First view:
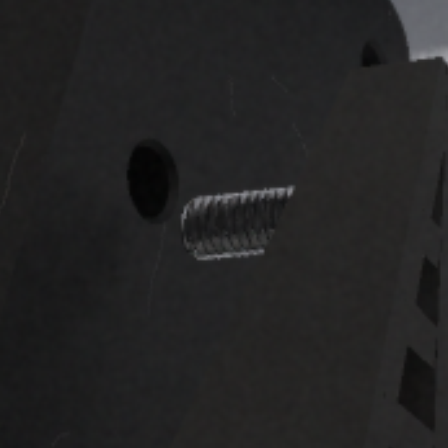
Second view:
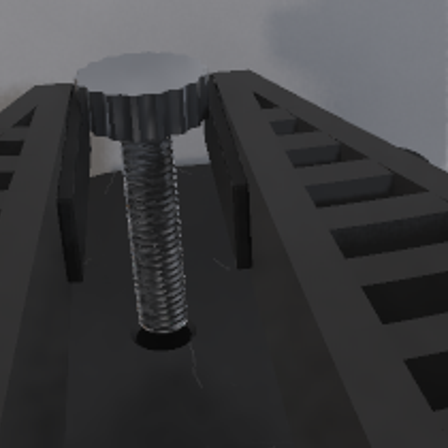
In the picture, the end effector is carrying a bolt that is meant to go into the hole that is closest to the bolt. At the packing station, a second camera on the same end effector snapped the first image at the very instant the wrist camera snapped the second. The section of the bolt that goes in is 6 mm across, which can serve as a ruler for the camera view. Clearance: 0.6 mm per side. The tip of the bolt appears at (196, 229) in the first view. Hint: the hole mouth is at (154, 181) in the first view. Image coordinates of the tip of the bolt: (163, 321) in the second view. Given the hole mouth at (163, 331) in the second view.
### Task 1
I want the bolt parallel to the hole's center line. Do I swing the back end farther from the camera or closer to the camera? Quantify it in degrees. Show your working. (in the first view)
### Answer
If it were straight, the bolt would be seen about 58° from end-on
It's seen about 58° from end-on
Its back end leans 58 - 58 = 0°
Answer: 0°
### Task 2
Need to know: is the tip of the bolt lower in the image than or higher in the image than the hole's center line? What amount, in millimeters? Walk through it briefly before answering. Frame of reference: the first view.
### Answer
Tip at (196, 229), hole at (154, 181)
Gap along the axis ≈ 5.9 mm
Pushed straight in, it lands at (142, 234)
Its miss has a component of 51.9 px down in the image
Scale that way ≈ 10.3 px/mm
Offset = 51.9 / 10.3 = 5.0 mm
Answer: 5.0 mm lower
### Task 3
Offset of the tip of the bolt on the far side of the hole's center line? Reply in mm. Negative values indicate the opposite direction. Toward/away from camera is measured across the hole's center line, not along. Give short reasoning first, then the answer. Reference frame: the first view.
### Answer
The first view: tip at (196, 229), hole at (154, 181)
The second view: tip at (163, 321), hole at (163, 331)
Let g be the gap along the axis, d the offset away from the first view's camera, and s the offset downward in the first view
s ≈ 5.0 mm
In the first view it looks 3.2 mm out along the axis: 0.83 g + 0.56 d - 0.01 s = 3.2
In the second view it looks 0.1 mm across the axis (right is positive): 0.85 d + 0.53 s = 0.1
Solving: g = 5.9 mm, d = -3.0 mm
Answer: -3.0
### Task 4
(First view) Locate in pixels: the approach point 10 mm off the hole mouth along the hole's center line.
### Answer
(244, 170)
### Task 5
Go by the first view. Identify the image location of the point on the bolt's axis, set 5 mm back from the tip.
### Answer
(243, 224)
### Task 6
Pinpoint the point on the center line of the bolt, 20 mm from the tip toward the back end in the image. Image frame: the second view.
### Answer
(149, 177)
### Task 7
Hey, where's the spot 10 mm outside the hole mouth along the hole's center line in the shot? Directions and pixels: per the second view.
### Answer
(157, 269)
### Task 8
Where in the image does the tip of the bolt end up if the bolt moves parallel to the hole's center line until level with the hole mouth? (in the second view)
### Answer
(167, 358)
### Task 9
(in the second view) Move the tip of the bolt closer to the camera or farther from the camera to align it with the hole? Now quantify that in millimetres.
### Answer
5.8 mm farther
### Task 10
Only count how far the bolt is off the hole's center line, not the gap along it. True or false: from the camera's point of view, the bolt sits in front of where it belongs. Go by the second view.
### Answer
True
